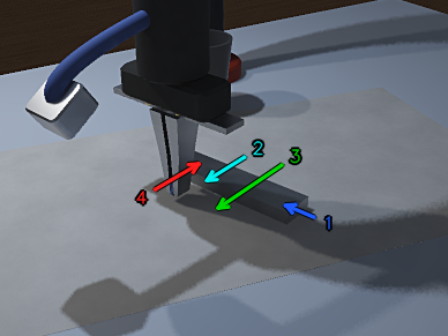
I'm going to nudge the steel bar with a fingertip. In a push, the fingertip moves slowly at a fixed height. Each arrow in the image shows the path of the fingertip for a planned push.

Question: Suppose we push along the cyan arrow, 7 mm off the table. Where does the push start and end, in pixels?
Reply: From [244, 157] to [207, 180]

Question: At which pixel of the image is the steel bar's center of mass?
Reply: [232, 183]

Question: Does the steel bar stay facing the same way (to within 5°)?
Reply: No
